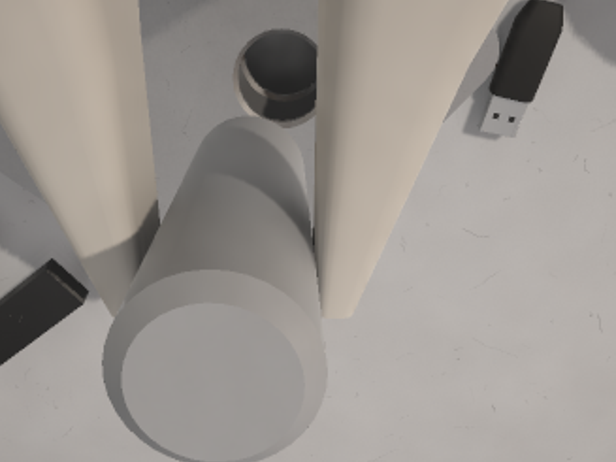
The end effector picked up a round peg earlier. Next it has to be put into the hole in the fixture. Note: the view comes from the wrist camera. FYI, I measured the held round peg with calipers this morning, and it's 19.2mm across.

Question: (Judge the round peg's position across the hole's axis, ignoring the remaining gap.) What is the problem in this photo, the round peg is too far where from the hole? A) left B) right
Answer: A
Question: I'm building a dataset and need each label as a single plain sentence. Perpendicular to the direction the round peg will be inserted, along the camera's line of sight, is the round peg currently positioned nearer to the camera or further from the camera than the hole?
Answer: It is positioned further from the camera.
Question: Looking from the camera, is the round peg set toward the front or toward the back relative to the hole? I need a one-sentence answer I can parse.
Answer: It is set toward the back.
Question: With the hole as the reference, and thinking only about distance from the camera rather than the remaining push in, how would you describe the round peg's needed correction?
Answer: Closer to the camera
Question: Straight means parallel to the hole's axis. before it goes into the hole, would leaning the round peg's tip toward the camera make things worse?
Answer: no
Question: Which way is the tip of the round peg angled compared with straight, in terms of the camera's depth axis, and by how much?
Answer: Away from the camera, 11°
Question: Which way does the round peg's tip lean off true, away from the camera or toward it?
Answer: Away
